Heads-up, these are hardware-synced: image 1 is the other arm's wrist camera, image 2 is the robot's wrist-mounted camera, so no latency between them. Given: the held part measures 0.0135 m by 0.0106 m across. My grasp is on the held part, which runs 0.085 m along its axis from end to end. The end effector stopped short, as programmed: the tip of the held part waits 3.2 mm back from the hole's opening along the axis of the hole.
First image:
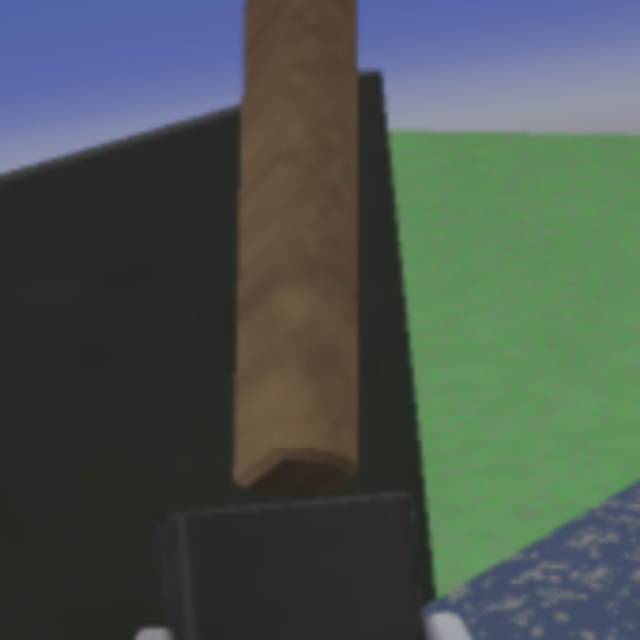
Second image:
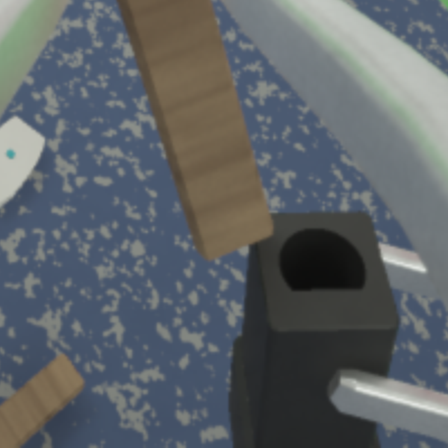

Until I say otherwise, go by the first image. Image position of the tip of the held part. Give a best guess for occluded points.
x=290, y=478

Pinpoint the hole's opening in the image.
x=276, y=507

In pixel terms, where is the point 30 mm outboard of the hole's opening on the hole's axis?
x=246, y=181

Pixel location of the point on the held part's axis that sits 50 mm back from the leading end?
x=294, y=39

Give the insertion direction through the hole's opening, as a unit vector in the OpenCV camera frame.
[0.09, 0.99, -0.06]

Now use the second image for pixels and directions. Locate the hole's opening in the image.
x=322, y=266

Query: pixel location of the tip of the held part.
x=233, y=234

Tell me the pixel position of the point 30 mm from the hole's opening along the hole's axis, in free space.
x=340, y=142

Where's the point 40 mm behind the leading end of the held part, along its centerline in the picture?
x=176, y=42

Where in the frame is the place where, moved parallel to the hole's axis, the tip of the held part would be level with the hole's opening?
x=232, y=247

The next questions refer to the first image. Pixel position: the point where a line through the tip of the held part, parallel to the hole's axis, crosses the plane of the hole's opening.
x=293, y=510

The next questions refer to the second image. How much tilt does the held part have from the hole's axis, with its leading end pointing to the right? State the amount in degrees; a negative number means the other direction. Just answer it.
16

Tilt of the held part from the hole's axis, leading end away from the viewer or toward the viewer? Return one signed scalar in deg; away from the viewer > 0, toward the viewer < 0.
-4

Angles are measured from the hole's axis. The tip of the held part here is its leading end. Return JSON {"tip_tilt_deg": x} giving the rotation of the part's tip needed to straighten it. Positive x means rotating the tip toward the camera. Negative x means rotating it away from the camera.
{"tip_tilt_deg": -4}

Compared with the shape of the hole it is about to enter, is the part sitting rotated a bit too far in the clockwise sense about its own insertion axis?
No

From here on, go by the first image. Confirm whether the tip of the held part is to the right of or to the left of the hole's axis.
Right

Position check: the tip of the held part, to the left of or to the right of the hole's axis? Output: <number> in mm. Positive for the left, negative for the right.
-1.5
